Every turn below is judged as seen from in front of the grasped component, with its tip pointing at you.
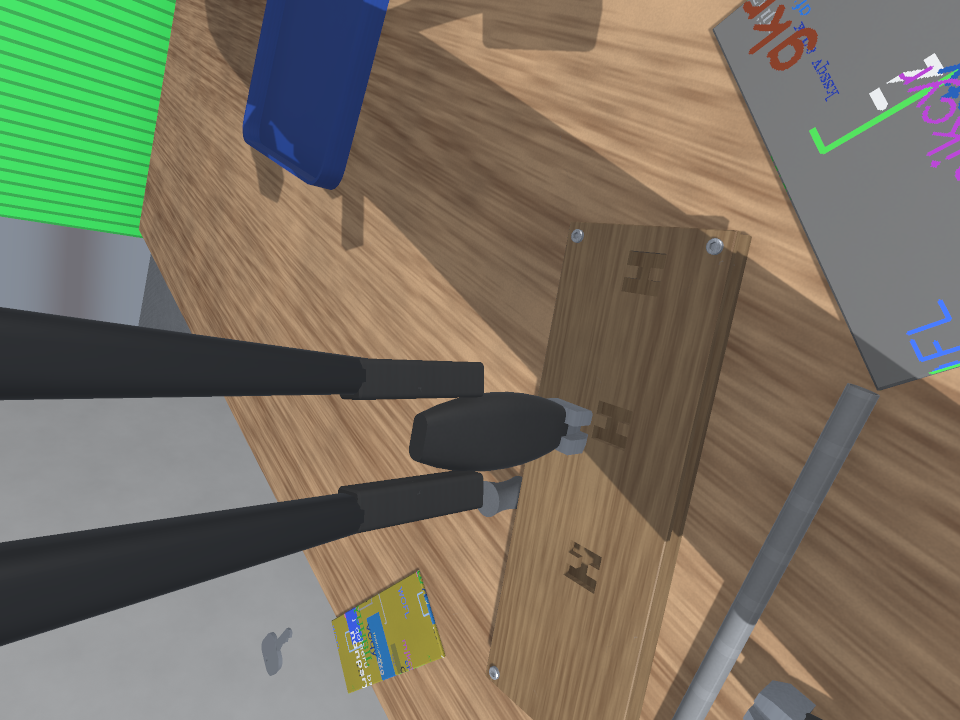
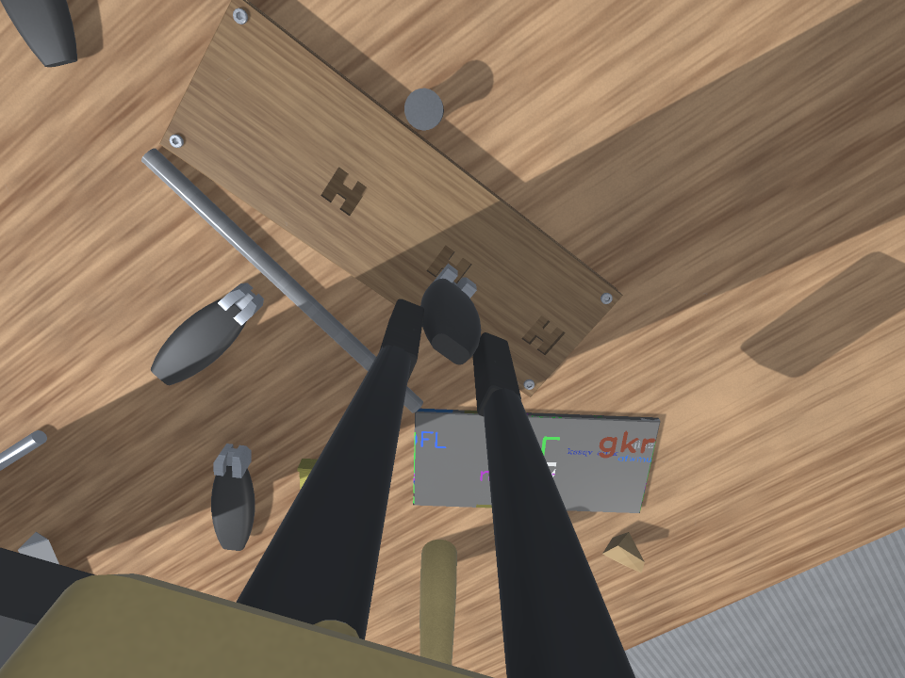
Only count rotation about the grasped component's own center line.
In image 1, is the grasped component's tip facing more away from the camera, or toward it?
Away

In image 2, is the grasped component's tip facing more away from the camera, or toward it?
Away

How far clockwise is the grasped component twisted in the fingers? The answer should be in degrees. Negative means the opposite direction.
-15
